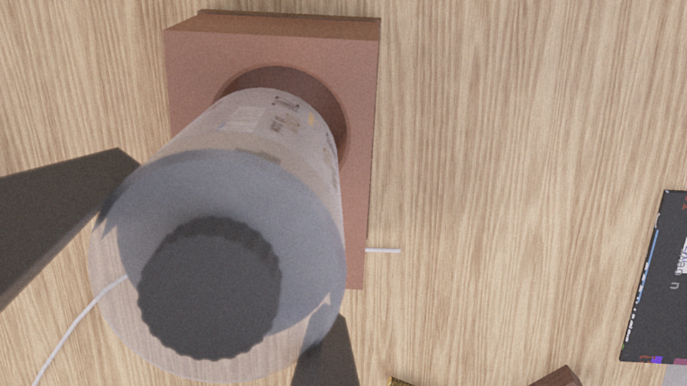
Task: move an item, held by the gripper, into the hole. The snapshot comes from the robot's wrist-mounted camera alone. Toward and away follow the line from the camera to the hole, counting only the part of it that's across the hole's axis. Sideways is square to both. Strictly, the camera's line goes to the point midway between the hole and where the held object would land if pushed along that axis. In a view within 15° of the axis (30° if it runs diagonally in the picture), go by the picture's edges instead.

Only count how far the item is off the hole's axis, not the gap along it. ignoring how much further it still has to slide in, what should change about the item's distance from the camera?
make it closer

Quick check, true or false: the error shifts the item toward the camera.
False

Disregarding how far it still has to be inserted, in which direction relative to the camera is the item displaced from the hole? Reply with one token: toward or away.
away

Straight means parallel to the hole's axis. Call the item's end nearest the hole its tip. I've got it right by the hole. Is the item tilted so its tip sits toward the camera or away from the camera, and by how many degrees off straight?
Tip away from the camera, 8°
